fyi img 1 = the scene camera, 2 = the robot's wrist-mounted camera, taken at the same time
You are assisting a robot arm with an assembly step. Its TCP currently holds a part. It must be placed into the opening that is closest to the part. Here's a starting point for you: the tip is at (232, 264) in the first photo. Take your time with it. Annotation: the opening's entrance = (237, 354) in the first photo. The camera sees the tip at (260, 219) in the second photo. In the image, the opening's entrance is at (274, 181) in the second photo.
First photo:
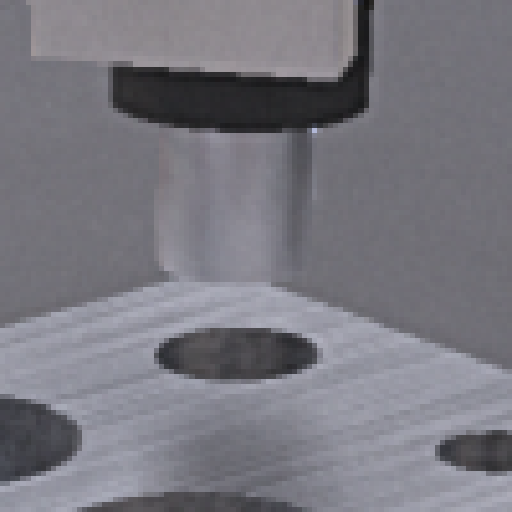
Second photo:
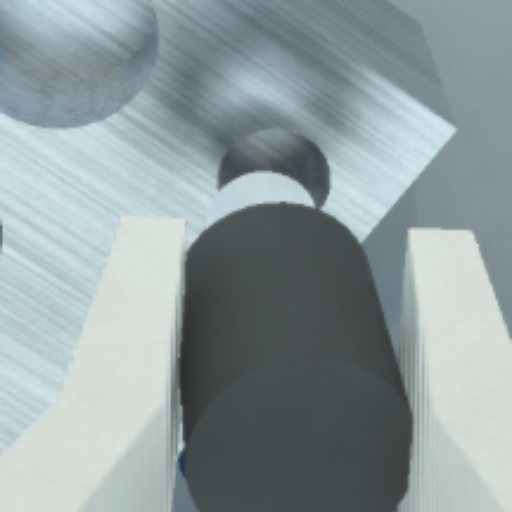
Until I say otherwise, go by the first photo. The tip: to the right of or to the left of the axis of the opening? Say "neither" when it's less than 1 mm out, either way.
neither

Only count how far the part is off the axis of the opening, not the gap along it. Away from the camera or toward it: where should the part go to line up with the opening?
Away from it

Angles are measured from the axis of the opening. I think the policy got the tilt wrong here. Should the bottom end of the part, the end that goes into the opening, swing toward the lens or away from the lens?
away

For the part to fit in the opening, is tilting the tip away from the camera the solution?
Yes
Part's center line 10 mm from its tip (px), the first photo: (237, 141)
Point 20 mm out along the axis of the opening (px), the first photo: (236, 112)
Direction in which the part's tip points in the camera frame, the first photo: [0.03, 0.95, 0.30]
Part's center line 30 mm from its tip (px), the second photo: (292, 399)
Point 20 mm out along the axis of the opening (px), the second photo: (282, 279)
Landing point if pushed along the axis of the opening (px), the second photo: (258, 182)
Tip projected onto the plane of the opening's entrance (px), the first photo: (233, 361)
